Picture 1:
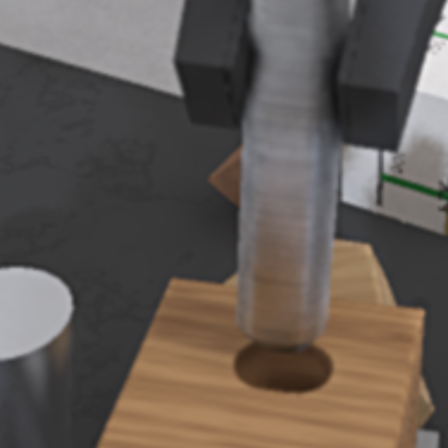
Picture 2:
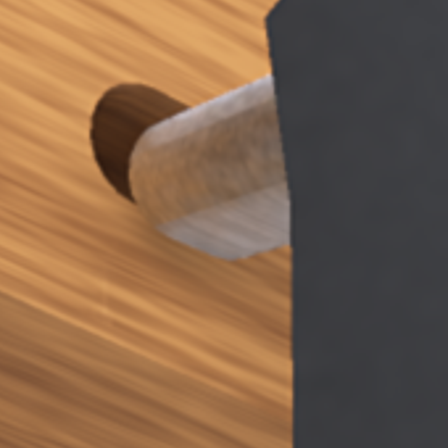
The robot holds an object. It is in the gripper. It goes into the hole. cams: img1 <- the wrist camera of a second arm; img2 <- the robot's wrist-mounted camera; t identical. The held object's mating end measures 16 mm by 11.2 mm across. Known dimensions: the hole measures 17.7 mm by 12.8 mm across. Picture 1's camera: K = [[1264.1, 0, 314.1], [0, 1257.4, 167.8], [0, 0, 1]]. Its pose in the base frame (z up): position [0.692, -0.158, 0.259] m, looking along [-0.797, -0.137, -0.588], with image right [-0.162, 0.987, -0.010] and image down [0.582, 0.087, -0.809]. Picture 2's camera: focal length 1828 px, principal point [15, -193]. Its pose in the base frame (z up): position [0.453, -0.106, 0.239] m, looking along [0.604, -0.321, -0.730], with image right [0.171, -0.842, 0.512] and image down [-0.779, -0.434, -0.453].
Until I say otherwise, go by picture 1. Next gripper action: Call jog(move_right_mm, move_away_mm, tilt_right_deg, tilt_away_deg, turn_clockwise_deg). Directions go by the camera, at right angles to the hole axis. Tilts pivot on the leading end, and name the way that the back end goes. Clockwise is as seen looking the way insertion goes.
jog(0.4, -4.7, -4, -7, 1)
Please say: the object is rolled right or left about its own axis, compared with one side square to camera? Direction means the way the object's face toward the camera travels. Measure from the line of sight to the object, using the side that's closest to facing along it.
left
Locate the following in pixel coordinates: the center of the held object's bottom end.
[280, 340]
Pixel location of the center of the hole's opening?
[283, 365]
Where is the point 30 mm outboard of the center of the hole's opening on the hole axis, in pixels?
[278, 232]
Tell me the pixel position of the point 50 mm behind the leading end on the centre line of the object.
[295, 85]
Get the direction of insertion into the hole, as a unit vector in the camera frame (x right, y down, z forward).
[0.01, 0.81, 0.59]
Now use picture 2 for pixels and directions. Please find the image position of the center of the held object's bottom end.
[181, 197]
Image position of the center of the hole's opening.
[165, 155]
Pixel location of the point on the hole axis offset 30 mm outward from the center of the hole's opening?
[366, 44]
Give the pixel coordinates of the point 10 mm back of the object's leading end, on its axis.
[237, 176]
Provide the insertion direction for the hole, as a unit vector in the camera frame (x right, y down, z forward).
[-0.51, 0.45, 0.73]
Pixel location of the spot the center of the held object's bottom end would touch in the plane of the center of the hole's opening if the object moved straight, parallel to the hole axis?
[171, 202]
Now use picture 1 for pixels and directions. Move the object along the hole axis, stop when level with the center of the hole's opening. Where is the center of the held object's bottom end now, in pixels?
[280, 347]
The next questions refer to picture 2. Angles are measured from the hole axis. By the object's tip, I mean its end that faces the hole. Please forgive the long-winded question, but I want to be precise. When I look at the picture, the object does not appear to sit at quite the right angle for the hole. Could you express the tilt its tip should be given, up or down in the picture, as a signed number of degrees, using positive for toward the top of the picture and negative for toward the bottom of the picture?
-4°
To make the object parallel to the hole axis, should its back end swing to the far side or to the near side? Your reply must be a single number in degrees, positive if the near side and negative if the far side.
-8
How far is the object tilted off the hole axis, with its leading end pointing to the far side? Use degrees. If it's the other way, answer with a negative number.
8
